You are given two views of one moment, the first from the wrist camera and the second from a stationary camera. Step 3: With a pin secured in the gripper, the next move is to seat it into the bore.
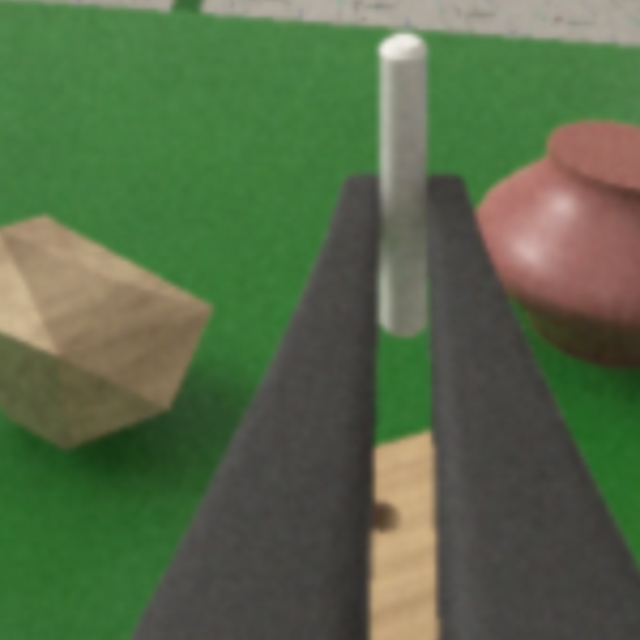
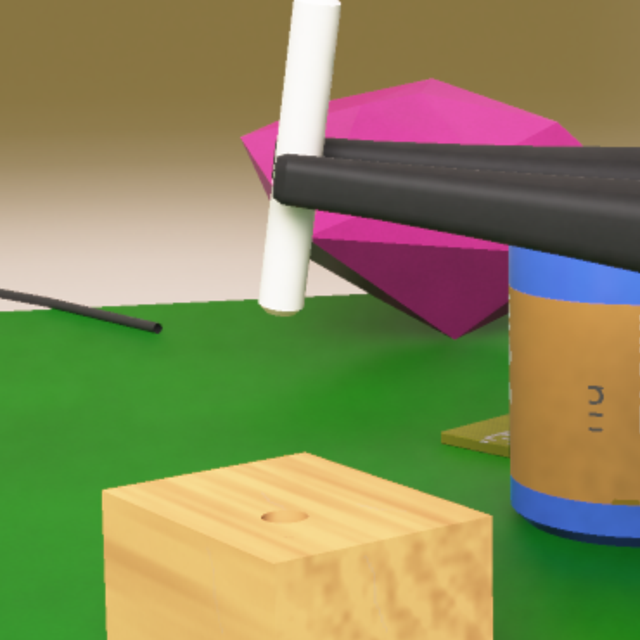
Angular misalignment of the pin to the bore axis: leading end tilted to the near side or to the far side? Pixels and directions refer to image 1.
Far side

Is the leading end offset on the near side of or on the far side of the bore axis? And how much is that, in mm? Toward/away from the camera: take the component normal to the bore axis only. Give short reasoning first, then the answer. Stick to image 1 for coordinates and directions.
Image 1: leading end at [404, 327], bore at [379, 516]
Image 2: leading end at [280, 311], bore at [284, 516]
Let g be the gap along the axis, d the offset away from image 1's camera, and s the offset to the right in image 1
s ≈ 0.0 mm
In image 1 it looks 18.5 mm out along the axis: 0.81 g + 0.59 d = 18.5
In image 2 it looks 0.0 mm across the axis (right is positive): -1.0 d + 0.07 s = 0.0
Solving: g = 22.8 mm, d = 0.0 mm
So: 0.0 mm

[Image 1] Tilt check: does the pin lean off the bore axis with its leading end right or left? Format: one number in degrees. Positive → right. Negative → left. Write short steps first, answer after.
Leading end at [404, 327]
30 mm back along its center line: [404, 85]
If it were straight, that would be at [437, 71]
The difference has a component of 30.9 px left
At about 9.23 px/mm, that's 30.9 / 9.23 = 3.3 mm
Its rear end leans asin(3.3 / 30) = 6° that way, so its leading end points right
So: +6
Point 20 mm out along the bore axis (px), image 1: [401, 352]
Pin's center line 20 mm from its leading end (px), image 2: [301, 133]
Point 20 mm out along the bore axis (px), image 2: [280, 338]
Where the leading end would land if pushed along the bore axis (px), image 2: [285, 516]
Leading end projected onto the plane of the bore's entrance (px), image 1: [379, 516]

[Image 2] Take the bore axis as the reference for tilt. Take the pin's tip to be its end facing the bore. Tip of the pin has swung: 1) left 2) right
1

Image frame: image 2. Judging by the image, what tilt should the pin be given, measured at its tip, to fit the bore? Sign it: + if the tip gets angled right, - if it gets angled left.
8°
